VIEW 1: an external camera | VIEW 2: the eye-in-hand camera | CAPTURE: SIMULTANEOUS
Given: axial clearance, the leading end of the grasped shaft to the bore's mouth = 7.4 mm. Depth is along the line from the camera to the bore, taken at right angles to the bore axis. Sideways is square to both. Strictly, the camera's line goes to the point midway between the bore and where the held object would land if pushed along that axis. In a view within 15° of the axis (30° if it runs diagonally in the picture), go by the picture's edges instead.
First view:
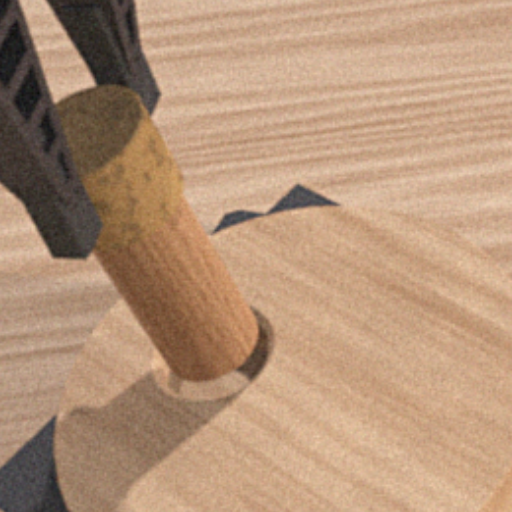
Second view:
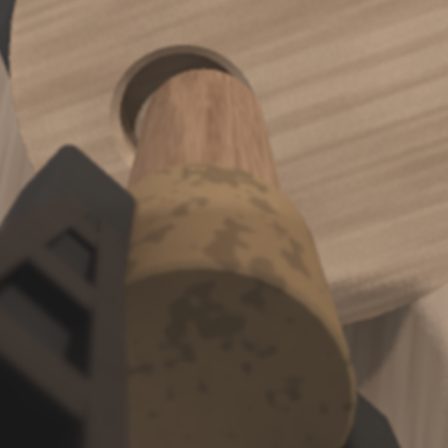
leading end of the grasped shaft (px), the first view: (211, 342)
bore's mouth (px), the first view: (213, 350)
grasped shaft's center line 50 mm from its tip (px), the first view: (125, 204)
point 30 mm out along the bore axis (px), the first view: (175, 271)
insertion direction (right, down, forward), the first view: [0.25, 0.61, 0.75]
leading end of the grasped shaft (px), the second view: (203, 127)
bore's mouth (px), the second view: (183, 118)
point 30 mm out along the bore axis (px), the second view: (186, 164)
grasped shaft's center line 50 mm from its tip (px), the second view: (203, 264)
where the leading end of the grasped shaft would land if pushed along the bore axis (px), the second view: (202, 117)
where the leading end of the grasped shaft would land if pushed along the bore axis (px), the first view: (220, 360)

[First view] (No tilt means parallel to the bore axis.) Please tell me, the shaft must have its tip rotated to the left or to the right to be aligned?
To the left.

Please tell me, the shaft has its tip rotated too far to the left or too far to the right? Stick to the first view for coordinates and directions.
Too far to the right.

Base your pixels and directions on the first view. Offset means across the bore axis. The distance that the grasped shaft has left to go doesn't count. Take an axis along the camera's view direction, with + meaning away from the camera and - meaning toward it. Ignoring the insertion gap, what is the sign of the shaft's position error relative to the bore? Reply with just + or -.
-

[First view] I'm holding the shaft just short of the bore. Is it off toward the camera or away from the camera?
It's off toward the camera.

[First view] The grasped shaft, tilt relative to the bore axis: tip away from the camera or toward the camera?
toward

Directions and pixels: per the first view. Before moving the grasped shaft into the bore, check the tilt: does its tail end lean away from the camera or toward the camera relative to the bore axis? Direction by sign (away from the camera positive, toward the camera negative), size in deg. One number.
2

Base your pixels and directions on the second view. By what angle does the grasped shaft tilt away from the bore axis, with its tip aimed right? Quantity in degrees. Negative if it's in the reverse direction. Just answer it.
3

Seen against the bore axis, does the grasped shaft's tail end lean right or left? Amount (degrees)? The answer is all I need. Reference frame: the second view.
left, 3°
